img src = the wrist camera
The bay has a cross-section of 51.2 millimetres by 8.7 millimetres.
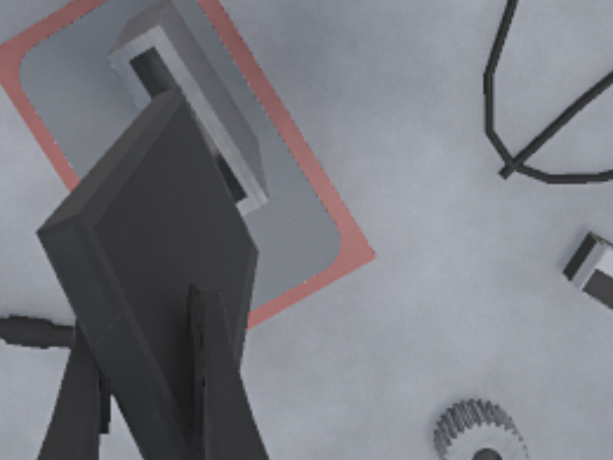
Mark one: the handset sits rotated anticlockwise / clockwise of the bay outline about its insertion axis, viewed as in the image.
clockwise
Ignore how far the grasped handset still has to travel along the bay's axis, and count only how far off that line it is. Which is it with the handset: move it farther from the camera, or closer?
Move it closer to the camera, 8.4 mm.
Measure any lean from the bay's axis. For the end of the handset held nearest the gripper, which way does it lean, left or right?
left
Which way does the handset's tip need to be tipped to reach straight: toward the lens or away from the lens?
Toward the lens, by 2°.
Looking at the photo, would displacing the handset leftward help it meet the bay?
Yes
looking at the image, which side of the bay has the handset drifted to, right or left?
right
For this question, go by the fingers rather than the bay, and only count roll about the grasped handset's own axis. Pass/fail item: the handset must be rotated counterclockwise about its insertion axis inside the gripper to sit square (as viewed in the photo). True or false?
False
